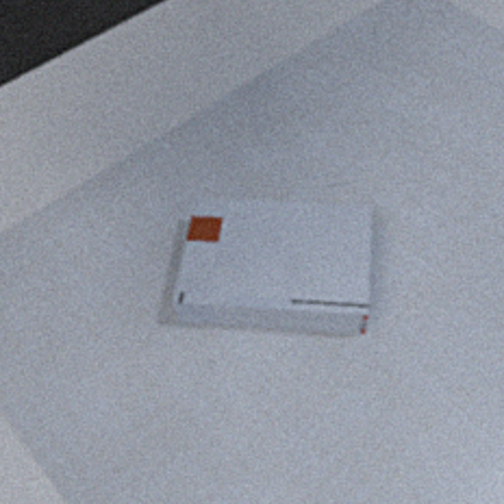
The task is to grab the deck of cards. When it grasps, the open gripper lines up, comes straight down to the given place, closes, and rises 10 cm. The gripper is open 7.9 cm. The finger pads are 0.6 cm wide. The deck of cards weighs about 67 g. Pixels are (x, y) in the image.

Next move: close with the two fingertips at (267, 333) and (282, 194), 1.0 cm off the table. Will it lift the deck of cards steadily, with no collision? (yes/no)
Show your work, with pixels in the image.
Way in: clear.
The fingers overlap it by 0.7 cm from their tips.
Width at the pads: 5.9 cm
Once gripped, the pads press on it head-on.
Weight: about 67 g
Center of mass: (277, 263), 0.2 cm horizontally from the middle of where it's gripped
The pads can hold that.
Answer: yes
